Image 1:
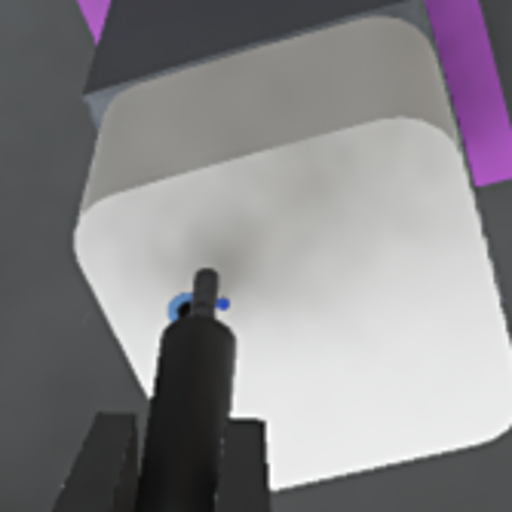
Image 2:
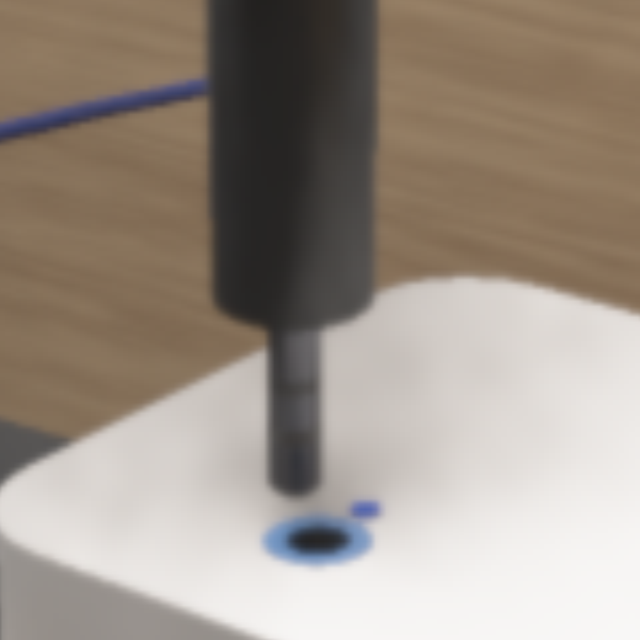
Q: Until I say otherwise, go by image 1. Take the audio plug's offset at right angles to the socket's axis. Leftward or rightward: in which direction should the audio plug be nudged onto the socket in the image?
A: Leftward

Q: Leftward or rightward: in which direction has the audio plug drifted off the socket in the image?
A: Rightward

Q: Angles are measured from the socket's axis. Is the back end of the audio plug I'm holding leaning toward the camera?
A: No.

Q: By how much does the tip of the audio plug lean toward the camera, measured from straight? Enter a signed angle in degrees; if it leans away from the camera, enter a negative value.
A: 5°

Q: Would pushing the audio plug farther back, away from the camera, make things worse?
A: No

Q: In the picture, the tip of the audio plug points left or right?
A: right

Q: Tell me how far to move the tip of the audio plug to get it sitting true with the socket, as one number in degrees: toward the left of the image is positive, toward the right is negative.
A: 2°

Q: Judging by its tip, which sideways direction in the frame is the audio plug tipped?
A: Right
